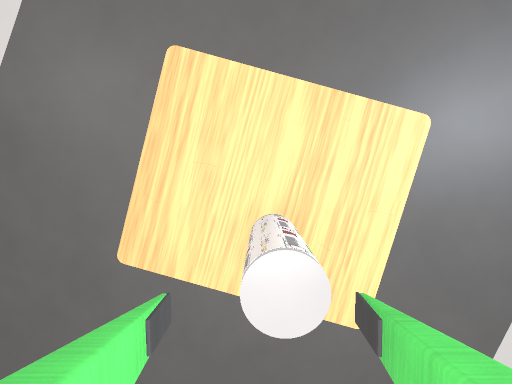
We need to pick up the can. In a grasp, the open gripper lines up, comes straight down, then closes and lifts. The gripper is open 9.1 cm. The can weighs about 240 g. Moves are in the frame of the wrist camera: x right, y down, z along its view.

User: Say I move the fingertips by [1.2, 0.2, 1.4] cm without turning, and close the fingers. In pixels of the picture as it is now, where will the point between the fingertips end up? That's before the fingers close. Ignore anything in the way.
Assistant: [282, 298]

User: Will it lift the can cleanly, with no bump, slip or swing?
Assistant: No

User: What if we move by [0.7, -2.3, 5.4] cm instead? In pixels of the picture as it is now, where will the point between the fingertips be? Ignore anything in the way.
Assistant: [270, 238]

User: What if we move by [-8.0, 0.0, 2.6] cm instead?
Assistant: [129, 285]
